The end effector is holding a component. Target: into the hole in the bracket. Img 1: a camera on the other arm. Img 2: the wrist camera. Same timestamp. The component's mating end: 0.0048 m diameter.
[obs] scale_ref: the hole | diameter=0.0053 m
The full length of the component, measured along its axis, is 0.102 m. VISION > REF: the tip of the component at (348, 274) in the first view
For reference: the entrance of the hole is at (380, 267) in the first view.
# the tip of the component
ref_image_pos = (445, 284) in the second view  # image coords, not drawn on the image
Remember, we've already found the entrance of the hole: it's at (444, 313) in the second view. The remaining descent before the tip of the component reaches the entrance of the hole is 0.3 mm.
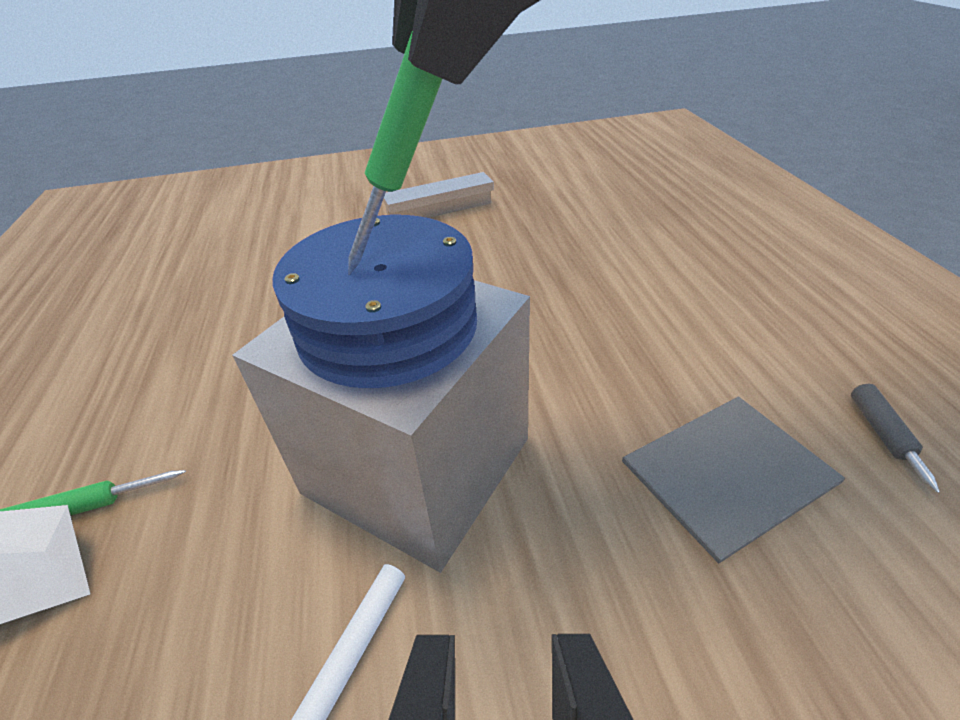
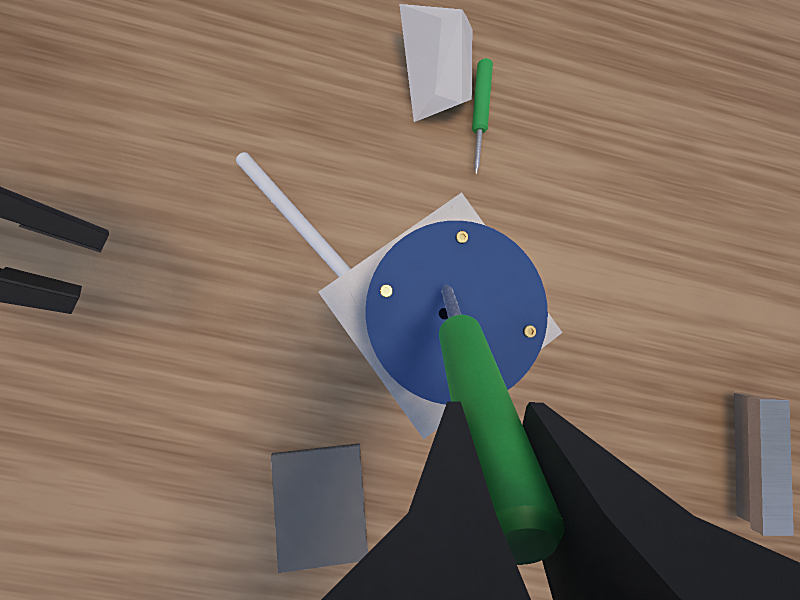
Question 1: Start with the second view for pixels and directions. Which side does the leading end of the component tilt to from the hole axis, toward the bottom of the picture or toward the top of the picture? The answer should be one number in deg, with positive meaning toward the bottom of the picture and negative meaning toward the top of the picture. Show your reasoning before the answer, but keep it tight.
Leading end at (445, 284)
50 mm back along its center line: (465, 350)
If it were straight, that would be at (482, 265)
The difference has a component of 83.5 px toward the bottom of the picture
At about 3.46 px/mm, that's 83.5 / 3.46 = 24.1 mm
Its rear end leans asin(24.1 / 50) = 29° that way, so its leading end points toward the top of the picture
Final answer: -29

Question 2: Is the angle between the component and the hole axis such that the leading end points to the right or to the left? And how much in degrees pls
Right, 4°

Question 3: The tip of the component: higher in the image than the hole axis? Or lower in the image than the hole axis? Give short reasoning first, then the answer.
Leading end at (445, 284), hole at (444, 313)
Gap along the axis ≈ 0.3 mm
Pushed straight in, it lands at (445, 284)
Its miss has a component of 28.9 px toward the top of the picture
Scale that way ≈ 2.29 px/mm
Offset = 28.9 / 2.29 = 12.6 mm
Final answer: Higher
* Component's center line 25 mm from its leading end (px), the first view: (369, 218)
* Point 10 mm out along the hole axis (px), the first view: (375, 245)
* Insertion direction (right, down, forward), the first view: [0.05, 0.74, 0.67]
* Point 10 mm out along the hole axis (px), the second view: (449, 313)
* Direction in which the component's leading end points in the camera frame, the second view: [0.01, -0.43, 0.90]
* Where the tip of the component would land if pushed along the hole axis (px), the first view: (349, 275)
